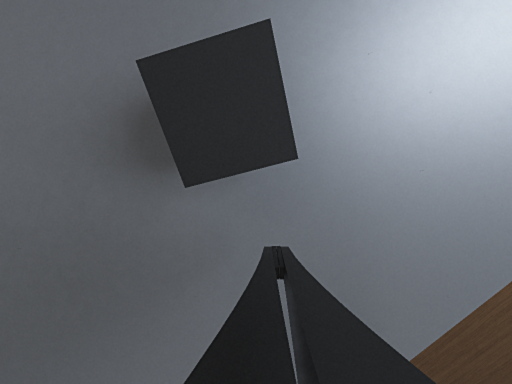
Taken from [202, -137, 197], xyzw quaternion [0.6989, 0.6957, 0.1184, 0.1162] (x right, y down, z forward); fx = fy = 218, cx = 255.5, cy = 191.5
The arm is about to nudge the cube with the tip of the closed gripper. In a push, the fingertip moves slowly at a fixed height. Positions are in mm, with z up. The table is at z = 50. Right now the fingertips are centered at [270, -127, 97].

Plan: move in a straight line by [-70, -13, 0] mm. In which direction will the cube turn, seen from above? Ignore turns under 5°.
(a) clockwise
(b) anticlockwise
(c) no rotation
b
